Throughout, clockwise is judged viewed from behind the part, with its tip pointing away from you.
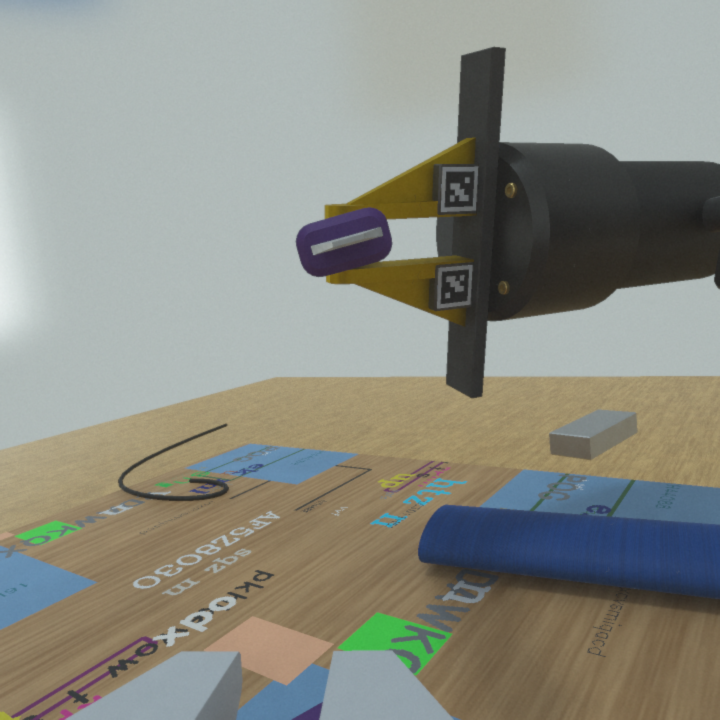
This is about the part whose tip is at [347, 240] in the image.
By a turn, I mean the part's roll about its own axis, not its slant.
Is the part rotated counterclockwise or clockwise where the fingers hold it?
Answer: clockwise
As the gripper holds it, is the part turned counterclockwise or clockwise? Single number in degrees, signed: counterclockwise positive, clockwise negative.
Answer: -14.8
